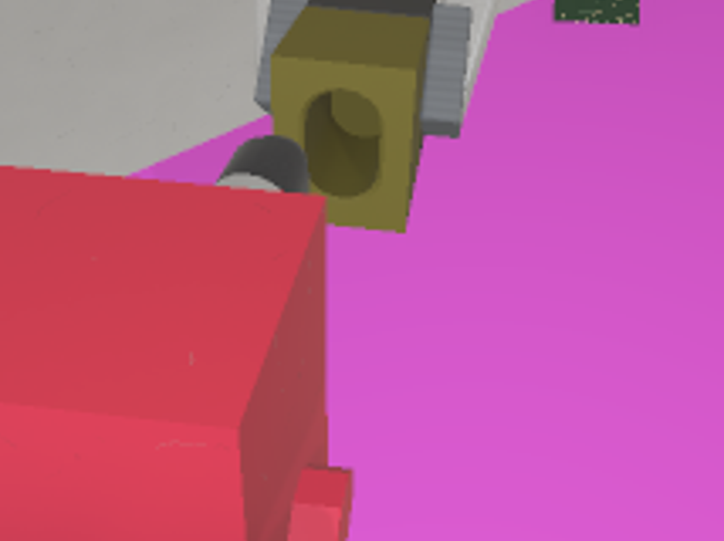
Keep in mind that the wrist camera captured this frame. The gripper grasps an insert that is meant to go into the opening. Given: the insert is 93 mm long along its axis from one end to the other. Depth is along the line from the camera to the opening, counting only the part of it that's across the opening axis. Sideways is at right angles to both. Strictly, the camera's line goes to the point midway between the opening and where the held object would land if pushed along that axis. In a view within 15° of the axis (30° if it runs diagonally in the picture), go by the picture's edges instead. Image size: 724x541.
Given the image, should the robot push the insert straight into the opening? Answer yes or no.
No. Move the insert 8.0 mm right. Then push it straight in.
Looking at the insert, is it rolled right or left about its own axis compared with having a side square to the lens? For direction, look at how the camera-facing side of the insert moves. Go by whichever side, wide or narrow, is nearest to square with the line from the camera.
Left
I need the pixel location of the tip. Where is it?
(279, 177)
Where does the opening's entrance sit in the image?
(341, 148)
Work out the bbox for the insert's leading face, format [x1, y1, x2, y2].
[251, 135, 307, 217]
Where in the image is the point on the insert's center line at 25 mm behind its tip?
(233, 269)
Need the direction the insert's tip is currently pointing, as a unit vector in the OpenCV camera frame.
[0.09, -0.43, 0.90]
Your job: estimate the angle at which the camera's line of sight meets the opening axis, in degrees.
32
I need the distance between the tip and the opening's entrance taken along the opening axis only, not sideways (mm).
16.7
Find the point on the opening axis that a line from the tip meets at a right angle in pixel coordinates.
(322, 196)
